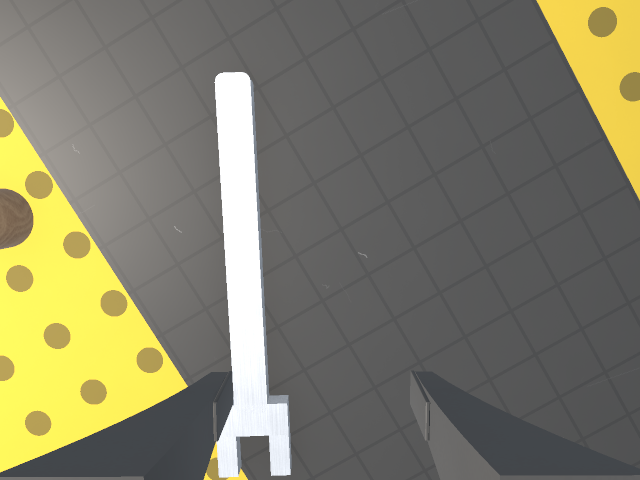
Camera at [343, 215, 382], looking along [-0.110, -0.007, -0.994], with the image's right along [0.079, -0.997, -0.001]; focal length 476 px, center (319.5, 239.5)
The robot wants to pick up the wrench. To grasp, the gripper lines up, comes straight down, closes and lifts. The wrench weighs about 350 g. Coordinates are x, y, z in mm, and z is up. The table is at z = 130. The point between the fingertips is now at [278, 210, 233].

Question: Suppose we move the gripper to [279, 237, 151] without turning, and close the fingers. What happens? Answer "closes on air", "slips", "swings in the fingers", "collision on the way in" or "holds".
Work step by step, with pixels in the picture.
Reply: Open fingertips: [208, 312] and [325, 312]
Their height above the table: 21 mm
Way in: clear.
Between the pads: nothing. They close 10 mm short of it.
Answer: closes on air

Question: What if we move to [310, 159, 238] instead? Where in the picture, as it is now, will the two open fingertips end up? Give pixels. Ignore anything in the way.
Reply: [401, 308] and [588, 307]

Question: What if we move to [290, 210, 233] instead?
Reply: [235, 352] and [413, 351]

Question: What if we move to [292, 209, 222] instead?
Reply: [244, 336] and [411, 335]

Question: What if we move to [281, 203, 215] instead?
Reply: [261, 360] and [421, 359]
